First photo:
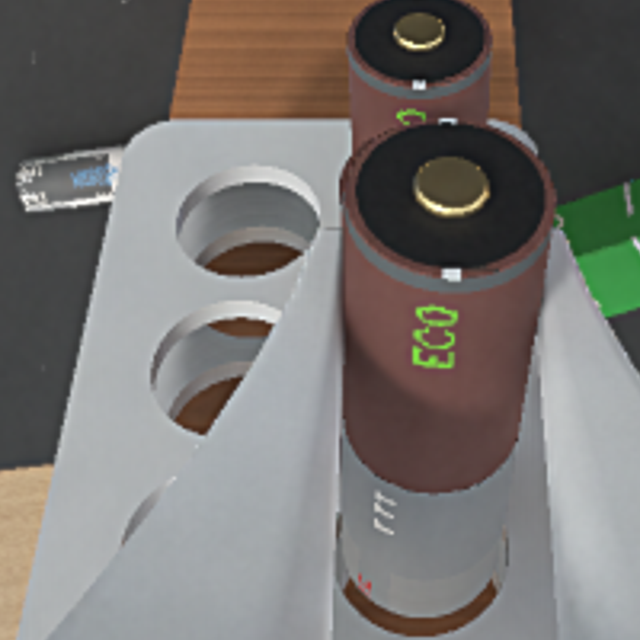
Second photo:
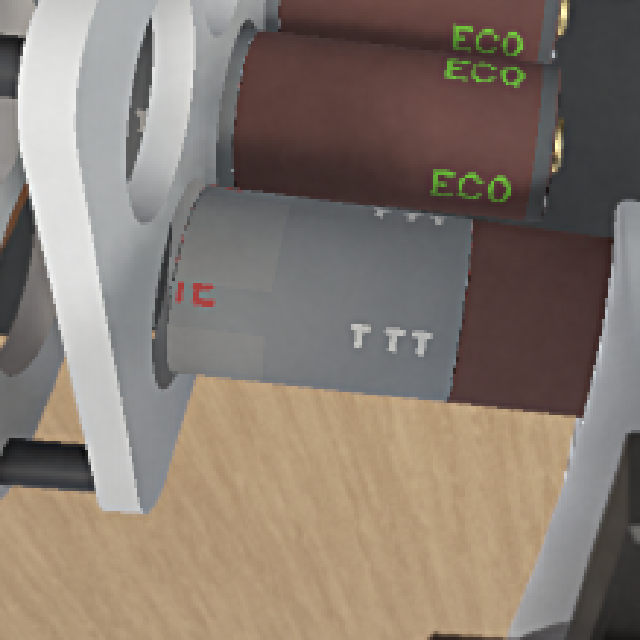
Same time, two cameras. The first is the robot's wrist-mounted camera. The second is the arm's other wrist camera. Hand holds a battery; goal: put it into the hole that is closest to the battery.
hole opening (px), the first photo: x=420, y=547
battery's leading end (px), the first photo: x=420, y=540
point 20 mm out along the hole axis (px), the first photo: x=420, y=467
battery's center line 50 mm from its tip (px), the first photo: x=440, y=313
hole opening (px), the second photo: x=182, y=281
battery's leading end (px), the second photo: x=188, y=277
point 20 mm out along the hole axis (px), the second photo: x=361, y=298
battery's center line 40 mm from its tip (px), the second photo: x=538, y=319
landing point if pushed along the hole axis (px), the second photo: x=184, y=276
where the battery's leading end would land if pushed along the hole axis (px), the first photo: x=420, y=542

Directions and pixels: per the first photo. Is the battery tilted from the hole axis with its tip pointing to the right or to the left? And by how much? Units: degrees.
left, 2°

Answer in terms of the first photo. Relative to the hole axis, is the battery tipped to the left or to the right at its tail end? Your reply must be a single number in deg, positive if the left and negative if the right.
-2

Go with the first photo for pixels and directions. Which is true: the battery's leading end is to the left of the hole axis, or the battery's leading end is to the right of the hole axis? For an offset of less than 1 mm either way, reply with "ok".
ok

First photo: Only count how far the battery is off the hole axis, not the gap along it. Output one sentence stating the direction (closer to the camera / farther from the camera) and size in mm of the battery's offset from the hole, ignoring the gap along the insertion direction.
The battery is 0.7 mm farther from the camera.

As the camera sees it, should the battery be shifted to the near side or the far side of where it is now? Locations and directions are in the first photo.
the near side

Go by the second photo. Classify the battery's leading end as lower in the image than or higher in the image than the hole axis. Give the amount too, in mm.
higher, 0.5 mm
